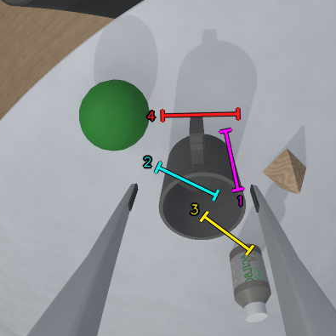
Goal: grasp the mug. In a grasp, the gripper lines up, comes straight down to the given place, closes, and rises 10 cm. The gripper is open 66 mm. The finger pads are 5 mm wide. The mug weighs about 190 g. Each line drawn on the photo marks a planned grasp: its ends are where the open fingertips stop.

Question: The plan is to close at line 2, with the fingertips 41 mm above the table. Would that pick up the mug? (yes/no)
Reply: yes
